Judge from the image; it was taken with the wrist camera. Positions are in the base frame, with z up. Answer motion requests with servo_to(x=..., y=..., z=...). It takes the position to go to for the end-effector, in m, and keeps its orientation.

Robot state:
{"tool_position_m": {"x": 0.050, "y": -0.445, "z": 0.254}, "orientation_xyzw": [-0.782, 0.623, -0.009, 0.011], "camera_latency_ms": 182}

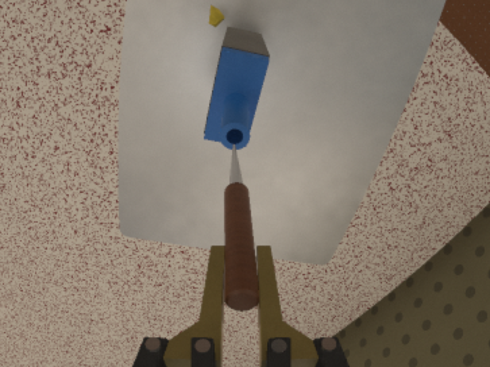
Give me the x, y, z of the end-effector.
{"x": 0.050, "y": -0.445, "z": 0.254}
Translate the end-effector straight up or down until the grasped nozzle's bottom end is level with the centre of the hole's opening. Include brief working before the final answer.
Now at {"x": 0.050, "y": -0.445, "z": 0.254}
Move by {"x": 0.000, "y": 0.000, "z": -0.005}
x: 0.050 + 0.000 = 0.050
y: -0.445 + 0.000 = -0.445
z: 0.254 - 0.005 = 0.249
=> servo_to(x=0.050, y=-0.445, z=0.249)
